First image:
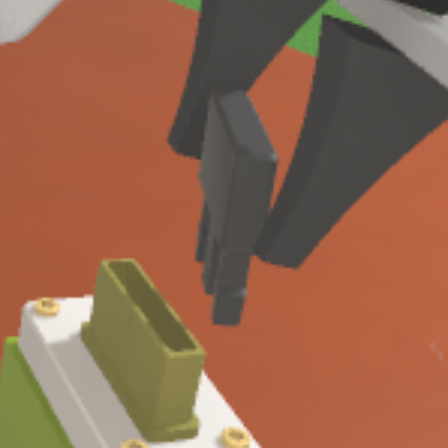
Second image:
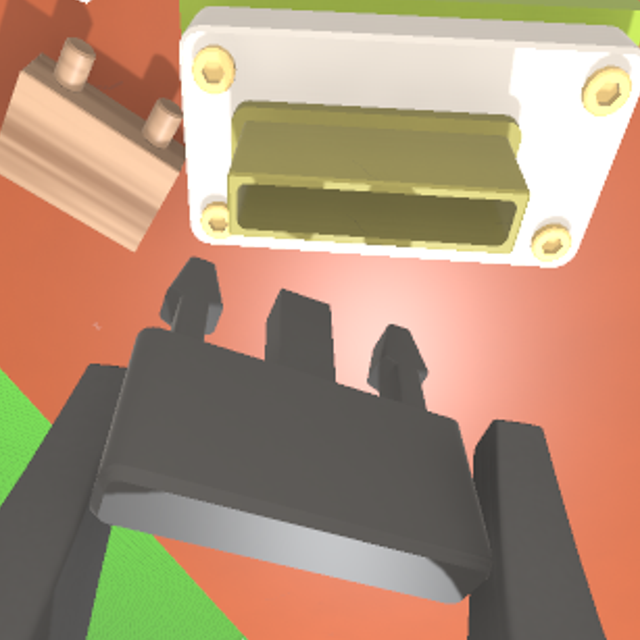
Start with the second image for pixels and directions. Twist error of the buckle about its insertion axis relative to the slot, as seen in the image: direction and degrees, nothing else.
clockwise 19°
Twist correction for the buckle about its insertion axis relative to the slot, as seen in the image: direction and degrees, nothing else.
counterclockwise 19°
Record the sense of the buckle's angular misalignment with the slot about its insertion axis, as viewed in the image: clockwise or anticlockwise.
clockwise
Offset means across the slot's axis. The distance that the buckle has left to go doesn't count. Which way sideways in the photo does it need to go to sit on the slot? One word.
right
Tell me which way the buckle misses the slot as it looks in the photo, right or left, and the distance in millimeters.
Left, 9.7 millimeters
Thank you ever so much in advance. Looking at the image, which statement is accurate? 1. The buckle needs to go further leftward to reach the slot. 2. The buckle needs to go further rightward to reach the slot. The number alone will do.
2
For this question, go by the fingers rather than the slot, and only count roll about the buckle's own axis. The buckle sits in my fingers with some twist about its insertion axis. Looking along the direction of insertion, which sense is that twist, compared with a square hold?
Clockwise
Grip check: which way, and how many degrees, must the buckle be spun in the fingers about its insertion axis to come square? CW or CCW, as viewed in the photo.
CCW 17°
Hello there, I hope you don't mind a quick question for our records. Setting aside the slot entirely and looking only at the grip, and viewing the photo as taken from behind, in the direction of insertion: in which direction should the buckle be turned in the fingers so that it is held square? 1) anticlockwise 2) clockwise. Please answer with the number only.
1
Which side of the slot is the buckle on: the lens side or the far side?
the far side
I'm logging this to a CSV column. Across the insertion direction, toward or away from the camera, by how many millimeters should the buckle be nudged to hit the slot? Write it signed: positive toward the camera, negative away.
10.0
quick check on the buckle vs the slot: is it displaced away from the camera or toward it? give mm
away from the camera, 10.0 mm
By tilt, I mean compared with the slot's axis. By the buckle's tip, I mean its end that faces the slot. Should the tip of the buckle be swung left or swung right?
It should be swung right.
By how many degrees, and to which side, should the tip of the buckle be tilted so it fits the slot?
4° to the right
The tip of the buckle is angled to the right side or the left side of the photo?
It is angled to the left side.
